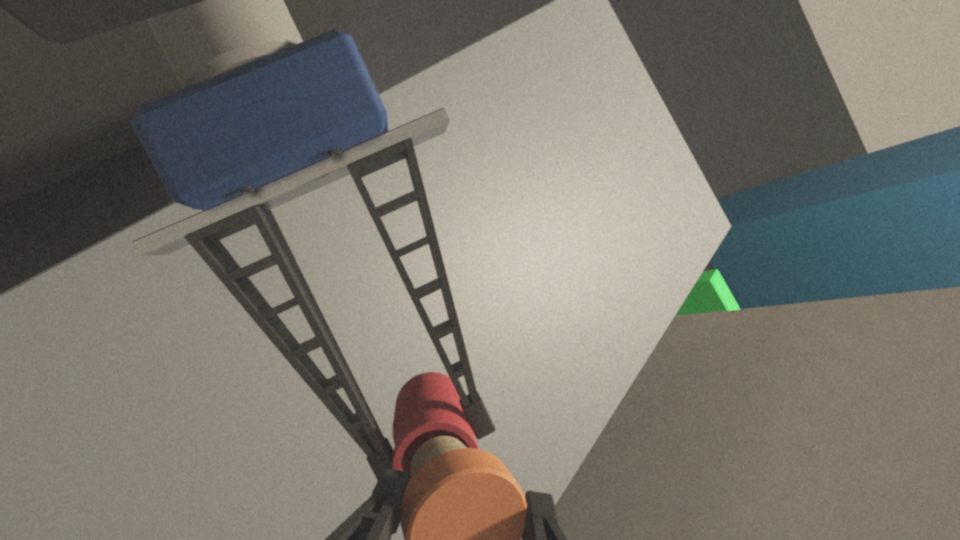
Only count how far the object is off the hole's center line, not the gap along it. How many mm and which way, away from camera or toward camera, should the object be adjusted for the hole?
3 mm away from the camera.

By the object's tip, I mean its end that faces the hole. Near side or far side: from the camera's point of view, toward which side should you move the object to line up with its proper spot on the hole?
Far side

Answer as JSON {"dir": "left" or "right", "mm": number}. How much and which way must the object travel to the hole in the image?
{"dir": "left", "mm": 1}

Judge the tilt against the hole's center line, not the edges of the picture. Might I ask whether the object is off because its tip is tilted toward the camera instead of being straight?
Yes

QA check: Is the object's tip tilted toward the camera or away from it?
The tip is tilted 10° toward the camera.

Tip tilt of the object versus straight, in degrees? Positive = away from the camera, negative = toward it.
-10°

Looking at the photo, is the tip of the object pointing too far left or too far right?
It's pointing too far left.

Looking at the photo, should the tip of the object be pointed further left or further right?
It should be pointed further right.
